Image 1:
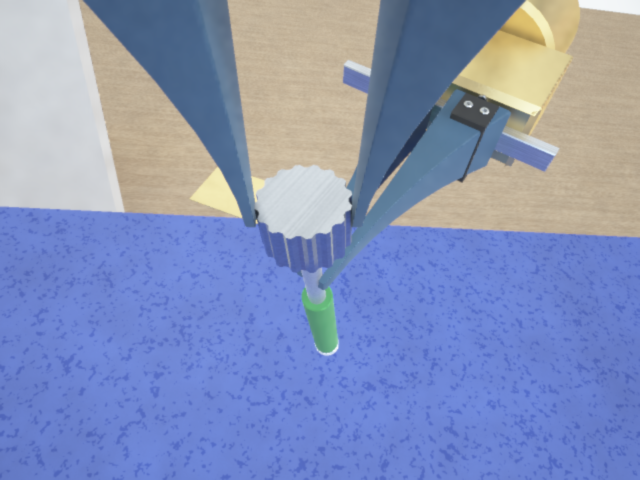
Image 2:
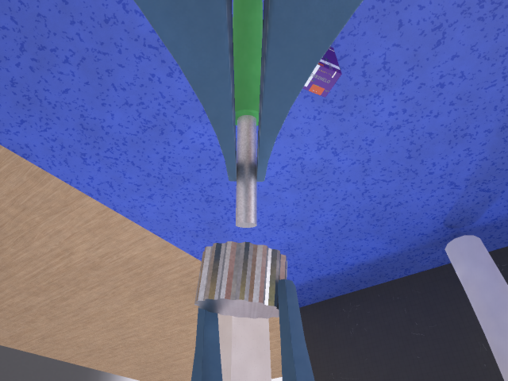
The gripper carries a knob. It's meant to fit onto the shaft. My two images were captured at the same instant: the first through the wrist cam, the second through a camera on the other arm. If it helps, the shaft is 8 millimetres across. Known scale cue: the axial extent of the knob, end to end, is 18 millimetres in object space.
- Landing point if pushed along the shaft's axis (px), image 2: [245, 224]
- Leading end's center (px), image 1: [307, 235]
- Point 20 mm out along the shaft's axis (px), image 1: [302, 228]
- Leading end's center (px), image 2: [245, 256]
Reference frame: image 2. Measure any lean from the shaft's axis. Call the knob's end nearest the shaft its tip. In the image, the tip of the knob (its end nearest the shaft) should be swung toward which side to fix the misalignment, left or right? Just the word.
left
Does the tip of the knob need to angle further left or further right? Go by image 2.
Further left
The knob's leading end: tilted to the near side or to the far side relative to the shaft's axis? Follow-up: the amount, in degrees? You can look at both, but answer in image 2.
9° to the far side
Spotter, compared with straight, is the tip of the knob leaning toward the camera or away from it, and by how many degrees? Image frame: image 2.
Away from the camera, 9°
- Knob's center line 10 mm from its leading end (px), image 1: [304, 216]
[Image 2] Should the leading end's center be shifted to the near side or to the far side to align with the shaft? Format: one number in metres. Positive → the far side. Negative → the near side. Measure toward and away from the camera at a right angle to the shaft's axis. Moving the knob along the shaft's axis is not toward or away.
+0.0016
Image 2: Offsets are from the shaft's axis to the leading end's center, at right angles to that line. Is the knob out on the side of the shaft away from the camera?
No
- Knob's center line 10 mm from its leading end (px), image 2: [242, 284]
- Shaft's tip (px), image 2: [246, 225]
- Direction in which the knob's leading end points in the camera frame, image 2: [0.09, -0.86, 0.50]
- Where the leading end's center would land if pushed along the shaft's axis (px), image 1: [310, 250]
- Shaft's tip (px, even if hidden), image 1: [308, 254]
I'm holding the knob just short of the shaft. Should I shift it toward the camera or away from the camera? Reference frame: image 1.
I should shift it toward the camera.
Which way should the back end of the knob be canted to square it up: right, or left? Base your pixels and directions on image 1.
It should be canted left.
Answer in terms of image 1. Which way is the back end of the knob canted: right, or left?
It's canted right.
